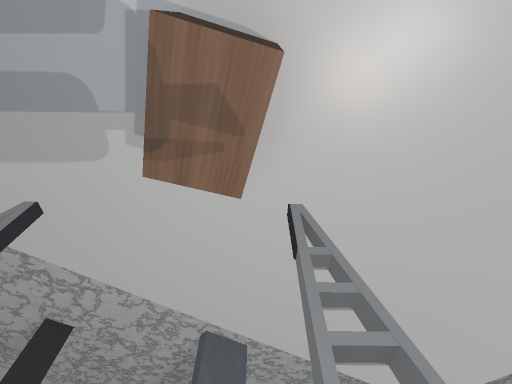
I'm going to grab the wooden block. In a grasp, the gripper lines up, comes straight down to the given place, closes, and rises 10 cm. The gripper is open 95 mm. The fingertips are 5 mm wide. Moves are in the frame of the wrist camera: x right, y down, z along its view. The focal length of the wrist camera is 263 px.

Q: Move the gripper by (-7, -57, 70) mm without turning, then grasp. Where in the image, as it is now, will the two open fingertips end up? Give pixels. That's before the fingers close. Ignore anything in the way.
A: (117, 113) and (263, 114)

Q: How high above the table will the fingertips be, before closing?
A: 24 mm

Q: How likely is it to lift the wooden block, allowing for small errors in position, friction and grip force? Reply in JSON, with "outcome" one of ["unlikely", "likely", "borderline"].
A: {"outcome": "borderline"}

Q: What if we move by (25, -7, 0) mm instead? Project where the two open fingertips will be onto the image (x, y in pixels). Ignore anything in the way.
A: (105, 188) and (351, 190)

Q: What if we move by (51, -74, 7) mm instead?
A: (179, 27) and (410, 29)

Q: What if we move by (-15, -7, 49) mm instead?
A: (84, 190) and (251, 191)
